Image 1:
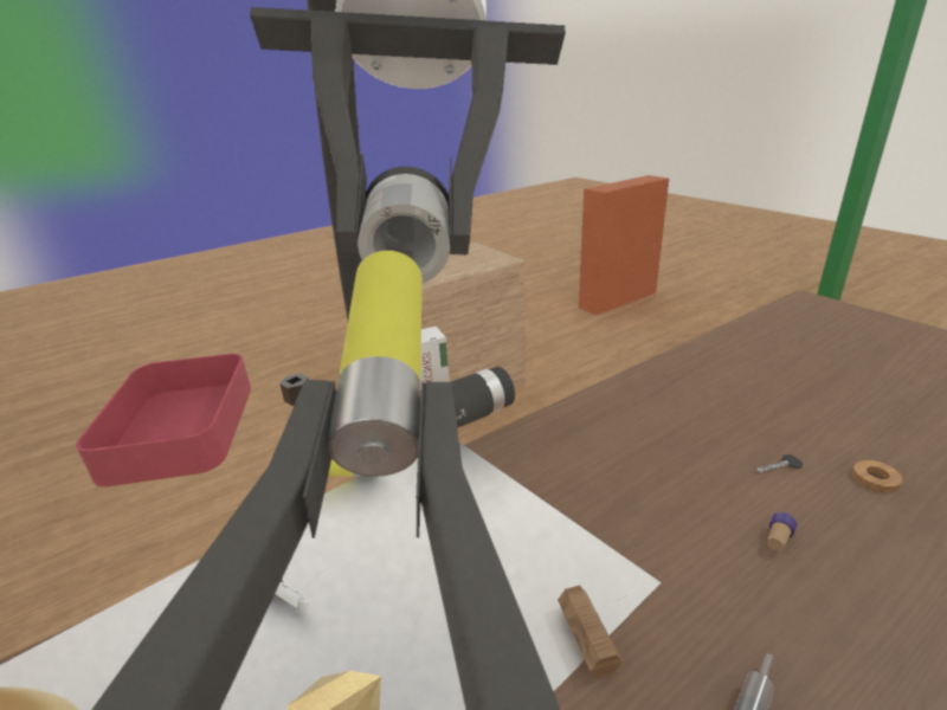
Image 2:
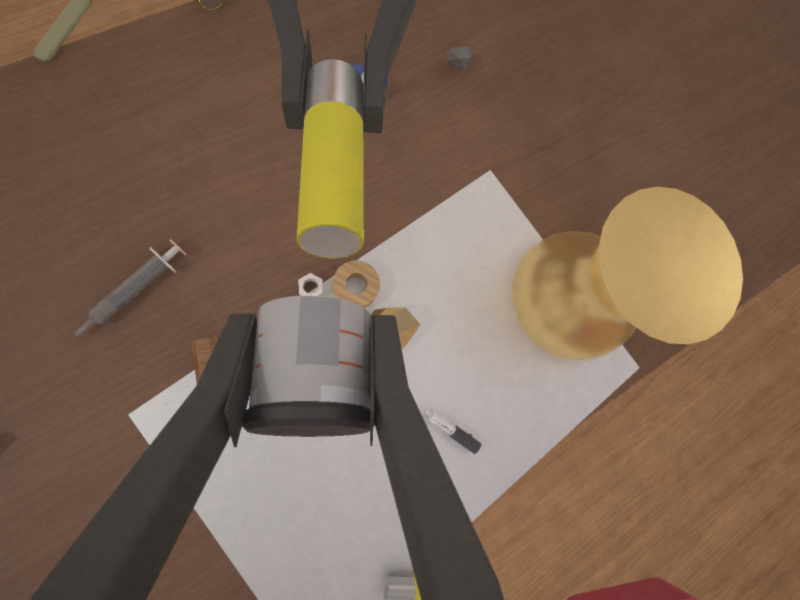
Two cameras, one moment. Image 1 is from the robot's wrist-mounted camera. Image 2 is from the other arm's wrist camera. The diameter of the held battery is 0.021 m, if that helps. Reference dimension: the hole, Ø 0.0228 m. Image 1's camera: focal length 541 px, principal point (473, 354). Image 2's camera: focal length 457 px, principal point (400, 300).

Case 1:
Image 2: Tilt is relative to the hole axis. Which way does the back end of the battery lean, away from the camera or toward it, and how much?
Away from the camera, 3 degrees.
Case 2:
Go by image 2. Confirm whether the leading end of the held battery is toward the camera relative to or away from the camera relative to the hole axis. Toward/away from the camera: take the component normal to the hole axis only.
Toward
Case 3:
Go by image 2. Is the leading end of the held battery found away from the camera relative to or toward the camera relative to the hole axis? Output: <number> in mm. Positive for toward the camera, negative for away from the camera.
1.7
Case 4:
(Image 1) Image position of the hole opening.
(404, 247)
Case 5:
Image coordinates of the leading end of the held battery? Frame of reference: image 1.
(389, 278)
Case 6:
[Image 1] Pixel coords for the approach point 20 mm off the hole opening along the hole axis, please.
(401, 276)
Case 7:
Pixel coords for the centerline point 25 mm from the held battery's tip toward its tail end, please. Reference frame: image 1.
(385, 326)
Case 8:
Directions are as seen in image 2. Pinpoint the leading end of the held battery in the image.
(330, 243)
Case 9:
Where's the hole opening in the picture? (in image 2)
(315, 315)
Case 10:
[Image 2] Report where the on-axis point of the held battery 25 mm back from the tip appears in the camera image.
(332, 179)
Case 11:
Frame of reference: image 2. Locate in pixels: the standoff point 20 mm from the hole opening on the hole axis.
(318, 256)
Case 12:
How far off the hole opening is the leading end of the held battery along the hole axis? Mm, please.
24.0 mm
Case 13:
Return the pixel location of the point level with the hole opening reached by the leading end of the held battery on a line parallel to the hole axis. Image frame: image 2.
(327, 314)
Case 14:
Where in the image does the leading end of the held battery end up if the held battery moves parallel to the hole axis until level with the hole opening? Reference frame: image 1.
(394, 243)
